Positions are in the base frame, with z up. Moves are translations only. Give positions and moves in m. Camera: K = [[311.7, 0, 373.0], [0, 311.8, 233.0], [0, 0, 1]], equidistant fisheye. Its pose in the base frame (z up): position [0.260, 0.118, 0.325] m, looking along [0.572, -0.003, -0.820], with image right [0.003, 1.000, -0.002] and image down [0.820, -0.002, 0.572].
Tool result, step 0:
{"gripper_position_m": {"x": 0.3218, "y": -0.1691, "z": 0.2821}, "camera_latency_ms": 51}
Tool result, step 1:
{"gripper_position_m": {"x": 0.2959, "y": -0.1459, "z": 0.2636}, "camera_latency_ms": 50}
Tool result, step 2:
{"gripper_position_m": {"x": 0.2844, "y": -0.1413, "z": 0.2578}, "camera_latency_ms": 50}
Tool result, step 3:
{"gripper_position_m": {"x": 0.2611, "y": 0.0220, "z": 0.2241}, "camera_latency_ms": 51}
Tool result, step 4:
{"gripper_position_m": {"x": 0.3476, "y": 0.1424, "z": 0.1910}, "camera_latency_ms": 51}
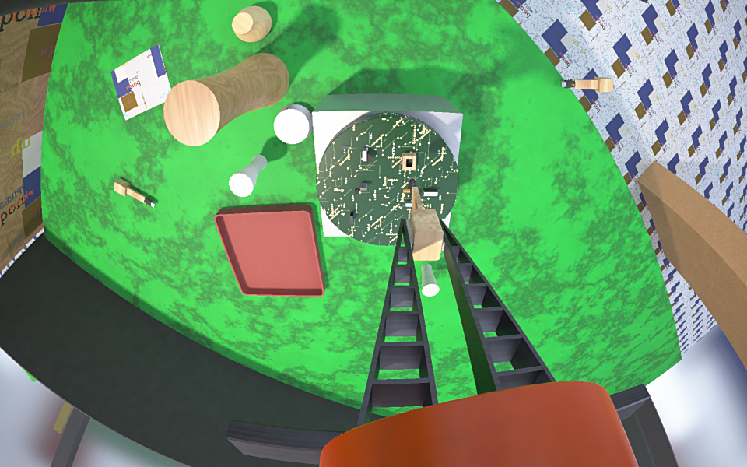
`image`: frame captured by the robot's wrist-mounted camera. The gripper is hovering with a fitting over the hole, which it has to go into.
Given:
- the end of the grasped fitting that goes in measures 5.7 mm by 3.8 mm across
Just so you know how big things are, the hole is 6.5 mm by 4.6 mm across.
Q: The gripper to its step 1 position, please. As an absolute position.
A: {"x": 0.2959, "y": -0.1459, "z": 0.2636}
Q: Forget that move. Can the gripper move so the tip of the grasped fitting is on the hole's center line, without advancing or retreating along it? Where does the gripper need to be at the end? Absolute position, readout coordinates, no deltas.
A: {"x": 0.3456, "y": 0.1440, "z": 0.1910}
